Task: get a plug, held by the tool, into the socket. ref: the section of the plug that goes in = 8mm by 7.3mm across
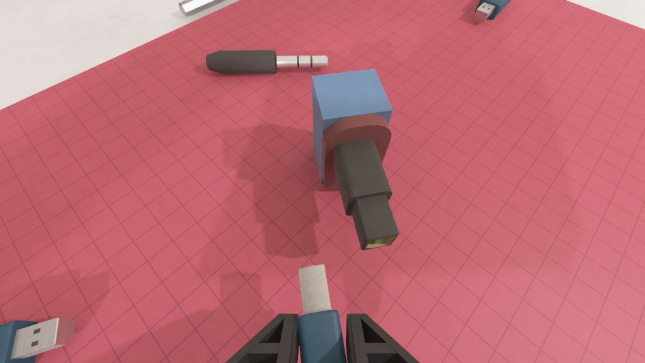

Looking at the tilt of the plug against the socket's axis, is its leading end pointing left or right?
right
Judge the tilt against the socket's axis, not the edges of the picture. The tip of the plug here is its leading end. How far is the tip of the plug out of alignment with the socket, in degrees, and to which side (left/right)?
2 degrees, right
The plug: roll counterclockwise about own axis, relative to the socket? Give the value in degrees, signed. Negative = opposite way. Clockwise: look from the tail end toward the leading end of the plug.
0
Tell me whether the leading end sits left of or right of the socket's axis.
left
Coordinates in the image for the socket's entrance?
[379, 243]
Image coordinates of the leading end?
[311, 268]
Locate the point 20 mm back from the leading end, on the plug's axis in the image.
[321, 348]
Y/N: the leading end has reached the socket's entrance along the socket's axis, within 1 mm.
no
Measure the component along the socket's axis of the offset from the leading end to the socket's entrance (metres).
0.0032 m
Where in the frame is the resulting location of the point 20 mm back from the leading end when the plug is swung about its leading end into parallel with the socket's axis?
[324, 347]
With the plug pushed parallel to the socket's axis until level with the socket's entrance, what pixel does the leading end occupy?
[309, 257]
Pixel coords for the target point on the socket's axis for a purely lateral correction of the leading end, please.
[383, 253]
